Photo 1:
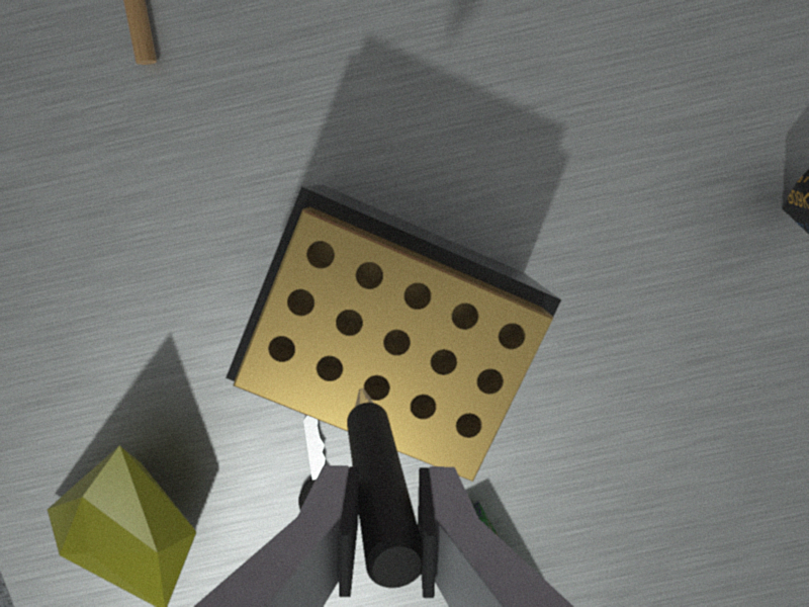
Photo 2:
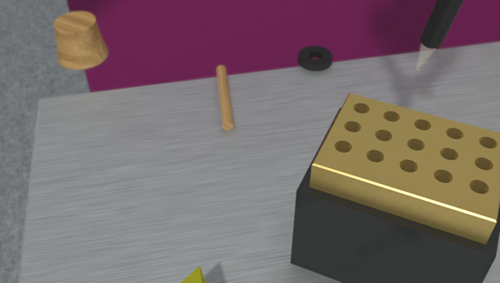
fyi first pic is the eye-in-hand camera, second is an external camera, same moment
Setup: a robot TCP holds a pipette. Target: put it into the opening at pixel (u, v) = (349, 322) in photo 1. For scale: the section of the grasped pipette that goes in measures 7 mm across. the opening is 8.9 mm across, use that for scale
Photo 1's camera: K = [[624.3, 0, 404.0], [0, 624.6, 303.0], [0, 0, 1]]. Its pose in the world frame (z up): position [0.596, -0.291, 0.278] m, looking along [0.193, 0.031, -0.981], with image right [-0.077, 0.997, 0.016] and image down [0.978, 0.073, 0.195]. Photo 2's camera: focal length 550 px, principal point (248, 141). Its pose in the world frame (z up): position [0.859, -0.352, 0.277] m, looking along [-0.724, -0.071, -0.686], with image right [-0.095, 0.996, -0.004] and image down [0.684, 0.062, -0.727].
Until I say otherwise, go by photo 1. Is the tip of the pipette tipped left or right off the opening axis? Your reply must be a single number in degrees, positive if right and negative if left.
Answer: -7.7
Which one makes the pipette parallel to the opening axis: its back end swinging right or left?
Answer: left
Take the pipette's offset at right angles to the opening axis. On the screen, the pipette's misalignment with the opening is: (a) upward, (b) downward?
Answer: (b) downward
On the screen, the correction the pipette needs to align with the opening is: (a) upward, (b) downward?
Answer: (a) upward
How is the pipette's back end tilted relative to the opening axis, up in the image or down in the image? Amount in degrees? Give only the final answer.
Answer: 5.8 degrees down
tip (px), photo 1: (361, 390)
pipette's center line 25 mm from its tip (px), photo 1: (371, 440)
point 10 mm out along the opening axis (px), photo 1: (347, 330)
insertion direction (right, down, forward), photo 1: [-0.02, -0.19, 0.98]
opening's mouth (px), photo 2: (383, 135)
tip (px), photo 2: (416, 69)
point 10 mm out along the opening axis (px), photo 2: (386, 120)
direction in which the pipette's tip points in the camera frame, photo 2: [-0.13, 0.65, 0.75]
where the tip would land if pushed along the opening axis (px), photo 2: (398, 144)
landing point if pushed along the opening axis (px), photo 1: (368, 342)
